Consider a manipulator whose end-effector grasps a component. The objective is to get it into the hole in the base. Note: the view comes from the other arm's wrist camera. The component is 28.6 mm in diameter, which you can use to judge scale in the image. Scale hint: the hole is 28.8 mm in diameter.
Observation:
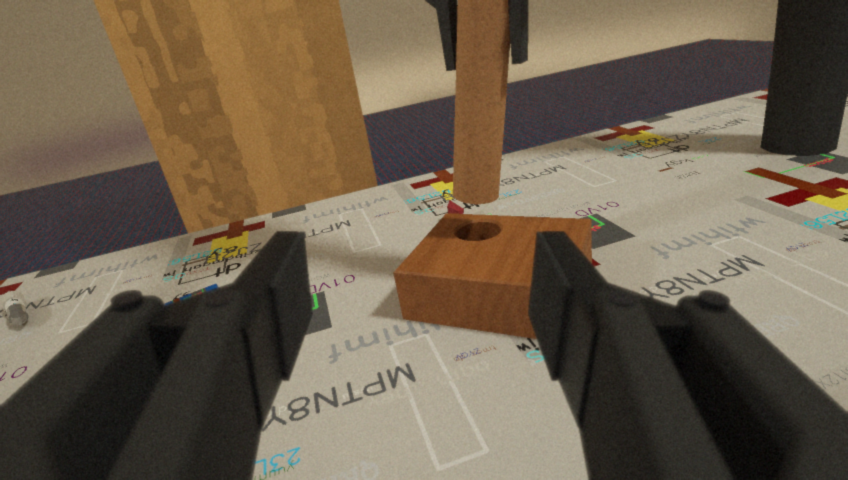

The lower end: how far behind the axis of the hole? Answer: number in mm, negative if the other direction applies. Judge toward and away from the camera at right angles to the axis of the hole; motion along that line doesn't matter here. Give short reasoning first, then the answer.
Lower end at (475, 194), hole at (478, 229)
Gap along the axis ≈ 24.1 mm
Pushed straight in, it lands at (479, 229)
Its miss has a component of 0.1 px toward the viewer
Scale that way ≈ 0.68 px/mm
Offset = 0.1 / 0.68 = 0.1 mm
Answer: -0.1
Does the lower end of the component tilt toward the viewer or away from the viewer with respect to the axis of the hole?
away
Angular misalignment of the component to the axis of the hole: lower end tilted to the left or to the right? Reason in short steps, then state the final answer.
Lower end at (475, 194)
50 mm back along its center line: (479, 114)
If it were straight, that would be at (466, 114)
The difference has a component of 13.5 px to the right
At about 1.75 px/mm, that's 13.5 / 1.75 = 7.7 mm
Its back end leans asin(7.7 / 50) = 9° that way, so its lower end points to the left
Answer: left
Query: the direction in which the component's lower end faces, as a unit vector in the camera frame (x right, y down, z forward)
[0.01, 0.88, 0.47]
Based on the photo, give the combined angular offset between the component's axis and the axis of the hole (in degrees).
9°
